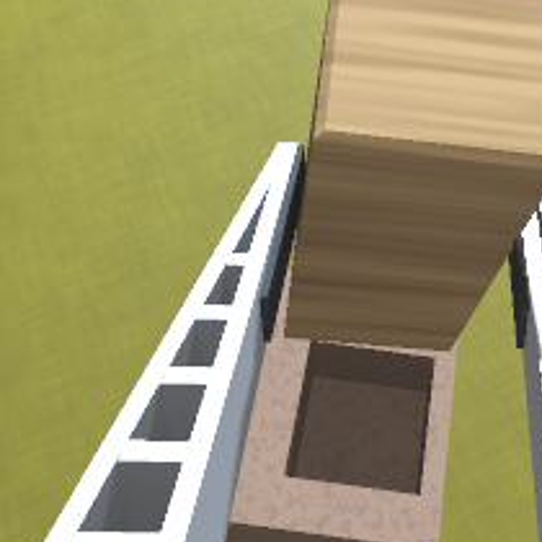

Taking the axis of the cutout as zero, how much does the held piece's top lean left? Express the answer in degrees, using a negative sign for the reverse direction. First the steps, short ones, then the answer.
Tip at (372, 267)
50 mm back along its center line: (416, 130)
If it were straight, that would be at (381, 124)
The difference has a component of 35.5 px right
At about 6.98 px/mm, that's 35.5 / 6.98 = 5.1 mm
Its top leans asin(5.1 / 50) = 6° that way, so its tip points left
Answer: -6
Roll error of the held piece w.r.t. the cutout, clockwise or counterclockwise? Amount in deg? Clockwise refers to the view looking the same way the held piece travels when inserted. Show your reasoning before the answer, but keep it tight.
Across its tip, its midline runs from (299, 261) to (443, 274)
Matched to the cutout, that would run from (300, 254) to (442, 280)
So it's rolled about 5° counterclockwise
Answer: Counterclockwise, 5°
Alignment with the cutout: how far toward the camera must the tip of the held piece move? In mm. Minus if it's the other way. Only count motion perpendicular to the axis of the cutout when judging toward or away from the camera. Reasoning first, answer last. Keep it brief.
Tip at (372, 267), cutout at (363, 414)
Gap along the axis ≈ 68.2 mm
Pushed straight in, it lands at (364, 381)
Its miss has a component of 32.6 px away from the camera
Scale that way ≈ 4.24 px/mm
Offset = 32.6 / 4.24 = 7.7 mm
Answer: +7.7
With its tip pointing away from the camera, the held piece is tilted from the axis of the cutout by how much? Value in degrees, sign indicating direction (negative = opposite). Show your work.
If it were straight, the held piece would be seen about 24° from end-on
It's seen about 24° from end-on
Its top leans 24 - 24 = 0°
Answer: 0
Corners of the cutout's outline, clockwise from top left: (310, 340), (435, 357), (420, 495), (283, 476)
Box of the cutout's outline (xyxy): [283, 340, 435, 495]
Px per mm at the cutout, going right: 4.1
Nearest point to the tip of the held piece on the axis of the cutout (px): (370, 307)
